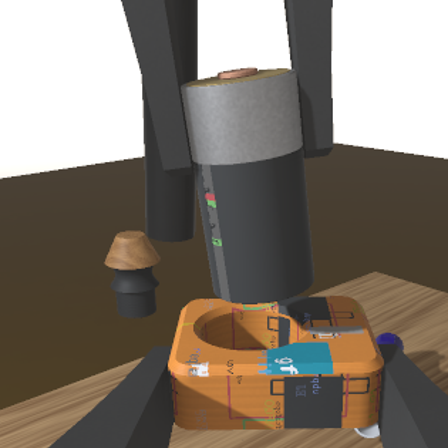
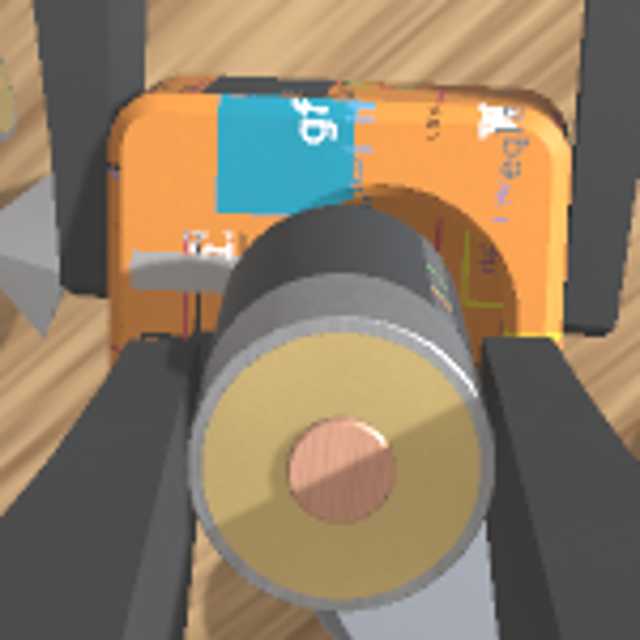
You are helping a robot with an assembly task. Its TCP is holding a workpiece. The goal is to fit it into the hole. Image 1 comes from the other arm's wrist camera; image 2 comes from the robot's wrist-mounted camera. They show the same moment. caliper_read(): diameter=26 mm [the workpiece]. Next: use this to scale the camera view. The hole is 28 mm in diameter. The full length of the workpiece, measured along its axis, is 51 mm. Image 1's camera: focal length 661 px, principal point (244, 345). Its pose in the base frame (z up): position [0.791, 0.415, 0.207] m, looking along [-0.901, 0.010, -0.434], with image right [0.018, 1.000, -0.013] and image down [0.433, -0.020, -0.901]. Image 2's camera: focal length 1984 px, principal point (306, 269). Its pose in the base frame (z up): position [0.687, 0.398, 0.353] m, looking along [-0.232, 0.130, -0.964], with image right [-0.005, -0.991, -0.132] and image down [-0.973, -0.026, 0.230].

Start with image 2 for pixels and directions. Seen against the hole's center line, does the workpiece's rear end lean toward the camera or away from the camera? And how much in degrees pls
Toward, 3 degrees
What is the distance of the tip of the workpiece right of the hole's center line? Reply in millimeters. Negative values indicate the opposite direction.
-4.1
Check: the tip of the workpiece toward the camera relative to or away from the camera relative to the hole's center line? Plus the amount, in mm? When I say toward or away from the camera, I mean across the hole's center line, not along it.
Toward, 1.6 mm
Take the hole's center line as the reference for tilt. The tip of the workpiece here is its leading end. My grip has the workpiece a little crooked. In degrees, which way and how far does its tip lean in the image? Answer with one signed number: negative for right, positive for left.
5°
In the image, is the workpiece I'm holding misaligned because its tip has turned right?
No
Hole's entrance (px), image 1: (251, 324)
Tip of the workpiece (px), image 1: (264, 284)
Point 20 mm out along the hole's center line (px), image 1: (249, 253)
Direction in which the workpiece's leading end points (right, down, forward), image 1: [0.13, 0.89, 0.44]
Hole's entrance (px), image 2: (381, 319)
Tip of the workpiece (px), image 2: (340, 321)
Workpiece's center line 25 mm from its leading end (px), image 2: (340, 385)
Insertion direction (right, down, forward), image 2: [0.12, -0.23, 0.97]
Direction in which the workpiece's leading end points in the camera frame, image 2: [0.02, -0.22, 0.98]
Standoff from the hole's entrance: 12.5 mm
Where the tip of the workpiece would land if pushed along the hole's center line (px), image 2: (351, 294)
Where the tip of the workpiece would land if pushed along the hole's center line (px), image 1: (264, 328)
